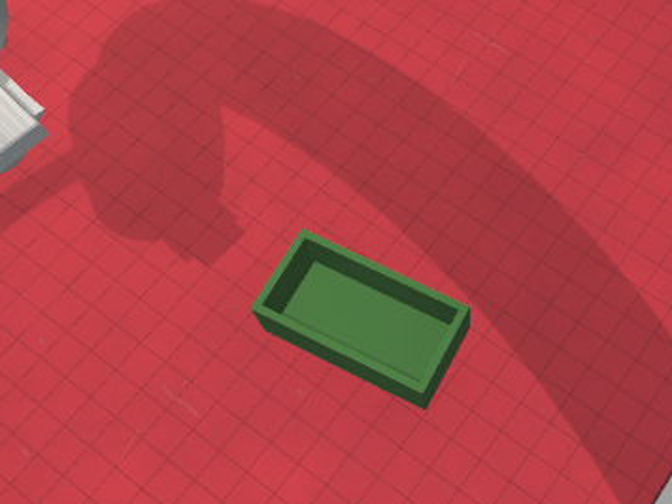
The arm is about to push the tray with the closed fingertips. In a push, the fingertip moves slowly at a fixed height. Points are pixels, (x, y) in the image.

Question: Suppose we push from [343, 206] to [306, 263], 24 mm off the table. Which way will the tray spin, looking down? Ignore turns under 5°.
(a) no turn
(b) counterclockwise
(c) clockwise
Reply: b
